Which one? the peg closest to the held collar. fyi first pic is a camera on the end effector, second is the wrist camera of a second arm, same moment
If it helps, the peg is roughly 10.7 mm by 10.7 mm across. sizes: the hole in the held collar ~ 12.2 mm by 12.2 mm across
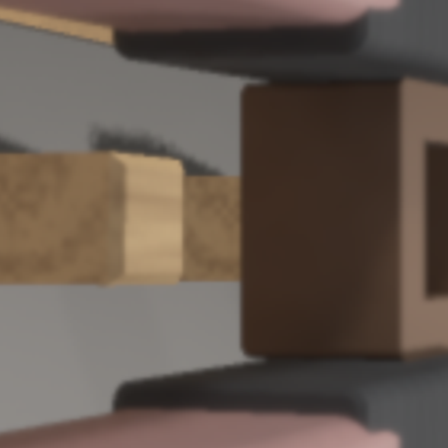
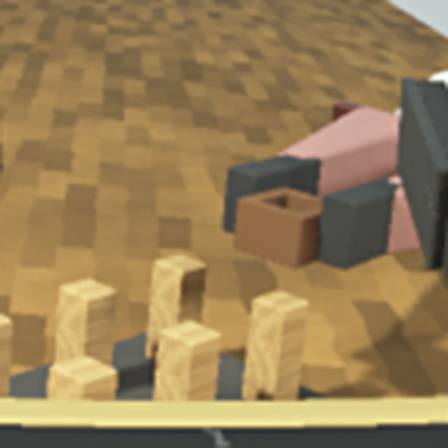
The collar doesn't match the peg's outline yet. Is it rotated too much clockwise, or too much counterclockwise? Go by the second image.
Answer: It's rotated too much counterclockwise.
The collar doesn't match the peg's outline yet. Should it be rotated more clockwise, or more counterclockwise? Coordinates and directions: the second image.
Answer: It should be rotated more clockwise.
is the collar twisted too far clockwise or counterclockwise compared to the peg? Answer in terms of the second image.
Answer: counterclockwise
